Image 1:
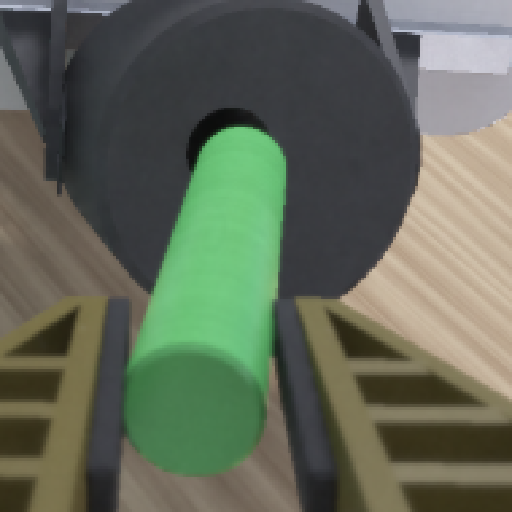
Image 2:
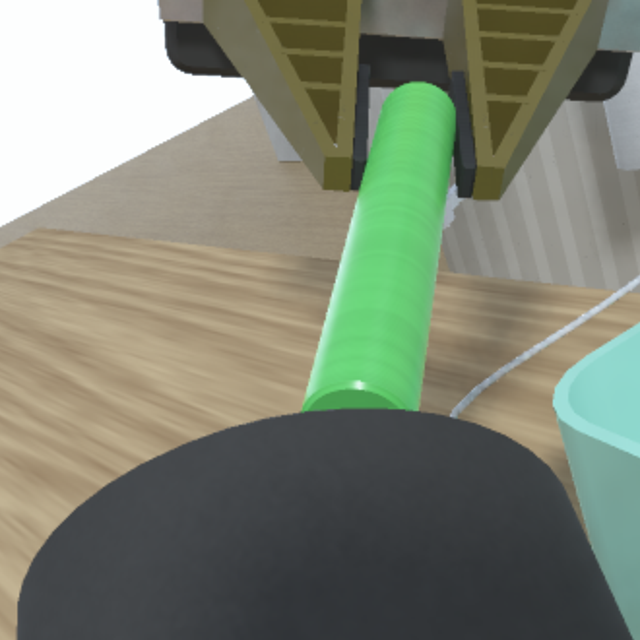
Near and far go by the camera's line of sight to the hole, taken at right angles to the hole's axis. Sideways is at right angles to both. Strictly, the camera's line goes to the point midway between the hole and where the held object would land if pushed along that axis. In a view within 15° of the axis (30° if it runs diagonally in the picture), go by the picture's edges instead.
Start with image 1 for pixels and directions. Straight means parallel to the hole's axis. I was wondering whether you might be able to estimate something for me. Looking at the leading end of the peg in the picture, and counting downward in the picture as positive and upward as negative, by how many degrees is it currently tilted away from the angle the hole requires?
-15°
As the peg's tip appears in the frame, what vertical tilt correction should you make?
Tip tilted down
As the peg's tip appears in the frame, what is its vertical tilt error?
Tip tilted up
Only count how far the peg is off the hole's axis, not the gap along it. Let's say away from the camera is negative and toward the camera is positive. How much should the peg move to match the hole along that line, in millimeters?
-3.1 mm
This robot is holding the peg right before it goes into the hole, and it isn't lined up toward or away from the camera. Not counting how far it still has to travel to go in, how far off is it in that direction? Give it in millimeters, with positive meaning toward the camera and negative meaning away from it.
+3.1 mm
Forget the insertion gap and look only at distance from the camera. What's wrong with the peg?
Too close to the camera.
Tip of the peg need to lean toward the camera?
Yes
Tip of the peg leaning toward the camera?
No
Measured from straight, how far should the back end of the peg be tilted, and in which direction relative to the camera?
15°, away from the camera
